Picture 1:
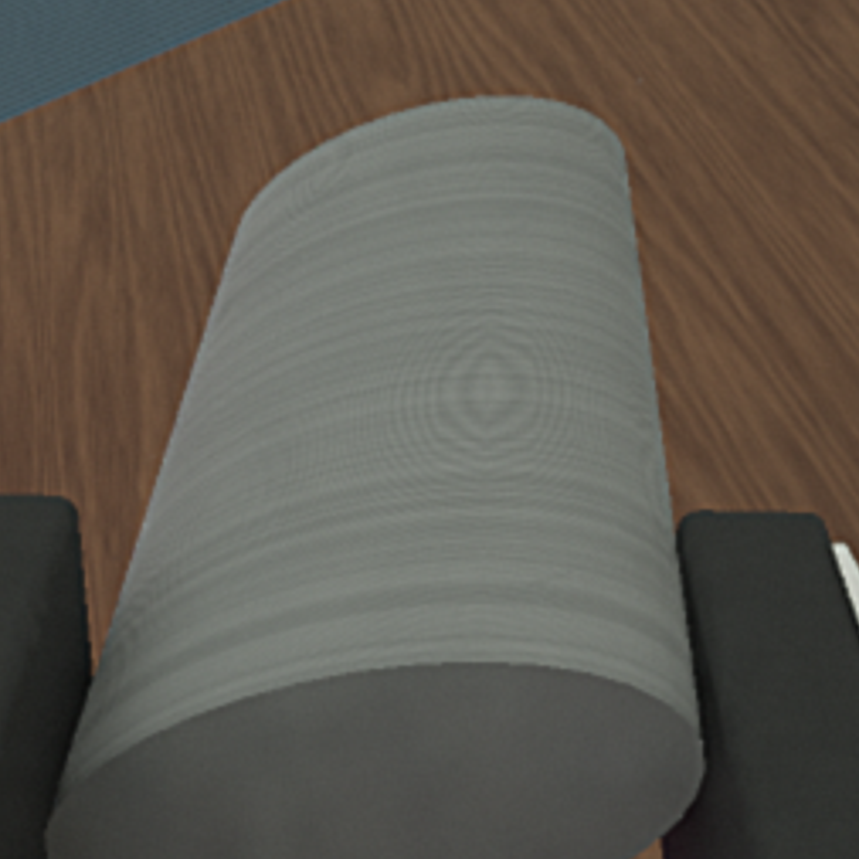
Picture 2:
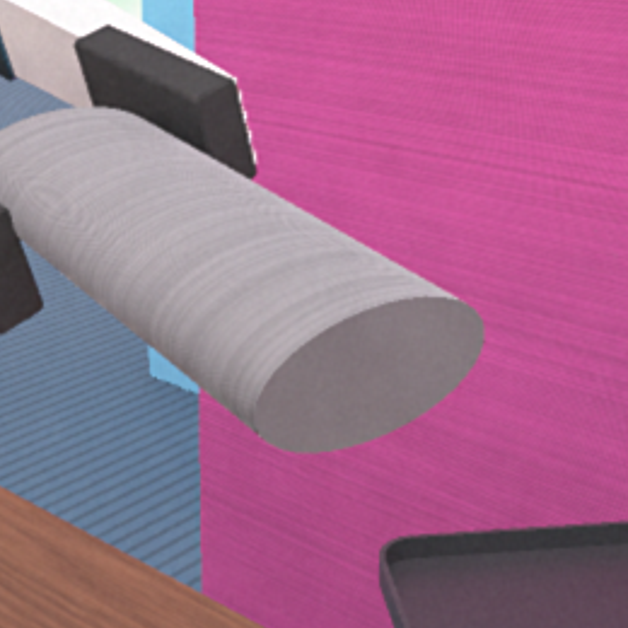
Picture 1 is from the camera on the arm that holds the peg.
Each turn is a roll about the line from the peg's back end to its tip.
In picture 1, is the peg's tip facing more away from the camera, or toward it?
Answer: away
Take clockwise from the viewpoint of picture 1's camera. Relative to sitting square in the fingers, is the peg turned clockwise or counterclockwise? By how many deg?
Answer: counterclockwise, 20 deg
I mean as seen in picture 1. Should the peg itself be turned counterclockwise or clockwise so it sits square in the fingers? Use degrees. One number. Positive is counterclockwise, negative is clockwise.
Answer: -20
